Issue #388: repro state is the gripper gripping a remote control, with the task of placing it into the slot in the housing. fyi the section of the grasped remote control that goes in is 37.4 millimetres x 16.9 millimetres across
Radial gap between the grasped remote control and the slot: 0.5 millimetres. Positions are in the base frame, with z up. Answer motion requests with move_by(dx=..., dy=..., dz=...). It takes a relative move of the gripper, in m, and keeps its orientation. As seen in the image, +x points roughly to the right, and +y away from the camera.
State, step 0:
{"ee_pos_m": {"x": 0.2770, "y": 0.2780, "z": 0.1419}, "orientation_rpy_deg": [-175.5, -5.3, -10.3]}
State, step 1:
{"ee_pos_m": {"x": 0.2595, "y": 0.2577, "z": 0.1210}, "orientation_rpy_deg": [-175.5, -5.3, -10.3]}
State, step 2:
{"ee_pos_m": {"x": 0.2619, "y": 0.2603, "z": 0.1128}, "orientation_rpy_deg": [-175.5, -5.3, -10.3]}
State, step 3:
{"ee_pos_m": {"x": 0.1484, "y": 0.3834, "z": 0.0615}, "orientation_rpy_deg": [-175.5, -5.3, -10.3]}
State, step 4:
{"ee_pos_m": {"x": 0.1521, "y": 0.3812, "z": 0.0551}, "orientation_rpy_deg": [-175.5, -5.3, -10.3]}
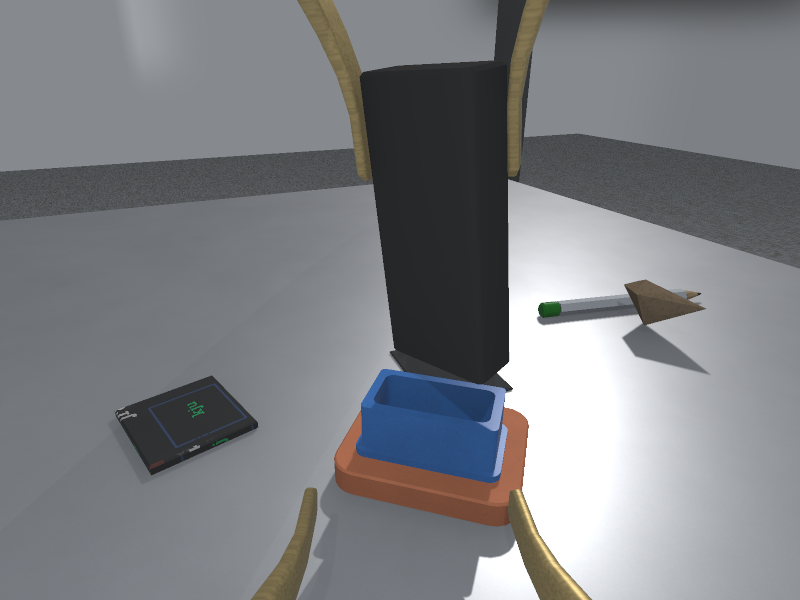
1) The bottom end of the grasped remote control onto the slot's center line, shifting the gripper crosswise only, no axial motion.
move_by(dx=-0.0041, dy=-0.0059, dz=0.0000)
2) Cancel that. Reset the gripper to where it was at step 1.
move_by(dx=0.1074, dy=-0.1235, dz=0.0659)
